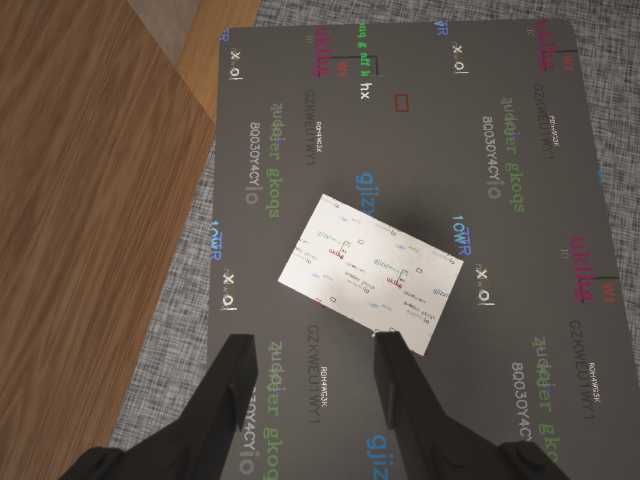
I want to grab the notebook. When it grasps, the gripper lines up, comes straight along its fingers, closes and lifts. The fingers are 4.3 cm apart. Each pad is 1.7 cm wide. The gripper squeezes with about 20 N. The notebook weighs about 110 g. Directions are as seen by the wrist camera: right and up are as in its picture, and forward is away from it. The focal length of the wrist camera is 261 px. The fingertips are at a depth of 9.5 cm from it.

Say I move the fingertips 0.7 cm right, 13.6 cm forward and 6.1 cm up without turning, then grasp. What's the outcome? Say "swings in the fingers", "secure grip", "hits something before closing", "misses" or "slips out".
hits something before closing

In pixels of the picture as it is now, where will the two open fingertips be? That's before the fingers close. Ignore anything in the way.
(301, 218) and (350, 217)

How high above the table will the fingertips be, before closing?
1.0 cm
